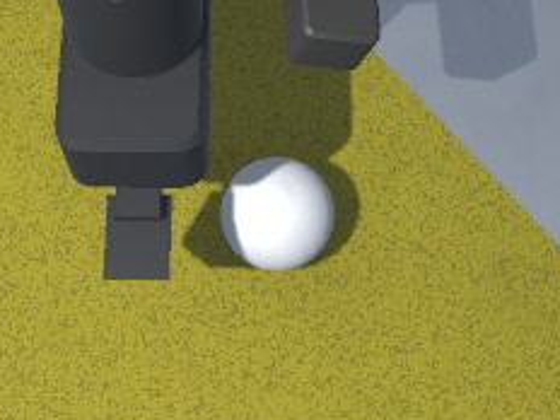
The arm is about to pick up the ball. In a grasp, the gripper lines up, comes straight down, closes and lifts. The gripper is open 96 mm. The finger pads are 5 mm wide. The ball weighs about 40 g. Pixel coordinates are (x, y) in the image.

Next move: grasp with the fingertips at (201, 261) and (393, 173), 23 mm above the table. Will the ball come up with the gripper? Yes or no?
Yes
